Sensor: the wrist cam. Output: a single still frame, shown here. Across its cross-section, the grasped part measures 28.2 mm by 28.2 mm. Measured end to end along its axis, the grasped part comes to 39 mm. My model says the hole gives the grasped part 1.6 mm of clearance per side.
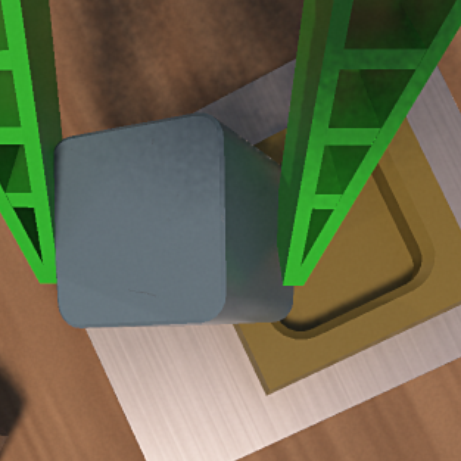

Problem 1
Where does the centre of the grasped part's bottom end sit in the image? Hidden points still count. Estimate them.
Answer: (222, 250)
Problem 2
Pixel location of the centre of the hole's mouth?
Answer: (327, 235)
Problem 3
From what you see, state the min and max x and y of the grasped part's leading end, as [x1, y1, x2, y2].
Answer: [157, 167, 291, 324]
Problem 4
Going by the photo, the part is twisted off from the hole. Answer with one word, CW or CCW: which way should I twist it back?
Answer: CCW
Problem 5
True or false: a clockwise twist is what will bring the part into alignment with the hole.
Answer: False
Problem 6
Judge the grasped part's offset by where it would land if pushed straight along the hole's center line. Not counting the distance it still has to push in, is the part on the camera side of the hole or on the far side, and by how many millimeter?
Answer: On the camera side, 9.1 mm.
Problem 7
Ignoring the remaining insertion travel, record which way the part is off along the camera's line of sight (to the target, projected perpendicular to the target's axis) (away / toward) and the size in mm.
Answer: Toward, 9.1 mm
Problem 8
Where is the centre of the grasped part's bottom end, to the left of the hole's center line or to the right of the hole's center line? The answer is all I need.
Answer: left
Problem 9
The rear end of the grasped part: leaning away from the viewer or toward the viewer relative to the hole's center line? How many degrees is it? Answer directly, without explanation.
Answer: 14° toward
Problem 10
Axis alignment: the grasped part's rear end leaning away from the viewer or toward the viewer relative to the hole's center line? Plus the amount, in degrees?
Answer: 14° toward
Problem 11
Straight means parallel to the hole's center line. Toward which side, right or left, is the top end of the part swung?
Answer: left
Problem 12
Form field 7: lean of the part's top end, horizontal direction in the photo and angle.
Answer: Left, 17°
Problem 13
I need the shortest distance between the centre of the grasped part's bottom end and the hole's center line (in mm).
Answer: 21.6
